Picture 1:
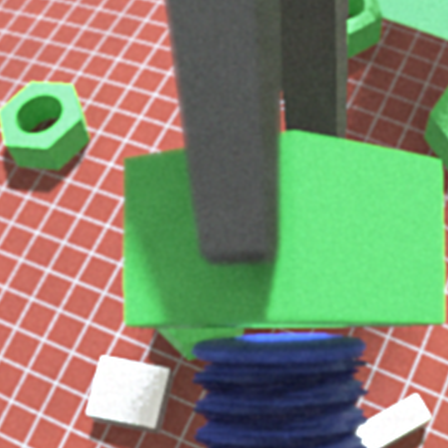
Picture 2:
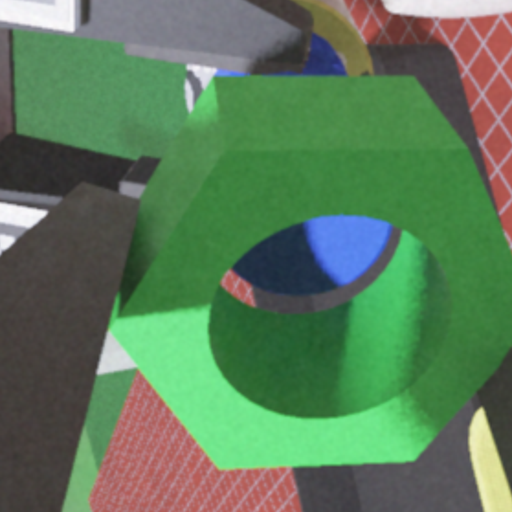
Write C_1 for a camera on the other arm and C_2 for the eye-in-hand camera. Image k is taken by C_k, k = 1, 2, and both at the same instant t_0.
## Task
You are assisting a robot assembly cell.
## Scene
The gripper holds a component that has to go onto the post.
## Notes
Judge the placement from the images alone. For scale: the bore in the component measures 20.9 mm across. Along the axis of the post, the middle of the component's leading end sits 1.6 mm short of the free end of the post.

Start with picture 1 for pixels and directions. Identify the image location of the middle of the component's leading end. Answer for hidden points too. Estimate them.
(280, 325)
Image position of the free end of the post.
(278, 339)
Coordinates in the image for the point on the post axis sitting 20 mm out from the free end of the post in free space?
(273, 160)
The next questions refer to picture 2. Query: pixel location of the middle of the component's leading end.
(302, 228)
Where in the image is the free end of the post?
(301, 220)
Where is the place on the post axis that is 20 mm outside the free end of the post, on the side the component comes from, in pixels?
(320, 329)
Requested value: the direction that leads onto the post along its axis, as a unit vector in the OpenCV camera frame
[-0.03, -0.51, 0.86]
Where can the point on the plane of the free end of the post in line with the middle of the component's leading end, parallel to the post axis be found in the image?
(301, 221)
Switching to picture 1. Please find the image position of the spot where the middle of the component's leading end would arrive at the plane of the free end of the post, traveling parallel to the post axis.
(280, 339)
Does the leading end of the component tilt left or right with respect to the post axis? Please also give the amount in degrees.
1° left
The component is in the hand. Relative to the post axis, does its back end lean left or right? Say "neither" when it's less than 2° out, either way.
neither
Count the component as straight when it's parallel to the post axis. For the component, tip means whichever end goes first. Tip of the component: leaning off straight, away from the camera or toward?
Toward
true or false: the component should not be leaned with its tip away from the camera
false
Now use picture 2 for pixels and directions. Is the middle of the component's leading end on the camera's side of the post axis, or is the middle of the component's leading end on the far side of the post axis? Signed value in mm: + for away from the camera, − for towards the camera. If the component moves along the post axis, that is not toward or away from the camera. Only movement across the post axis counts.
0.2
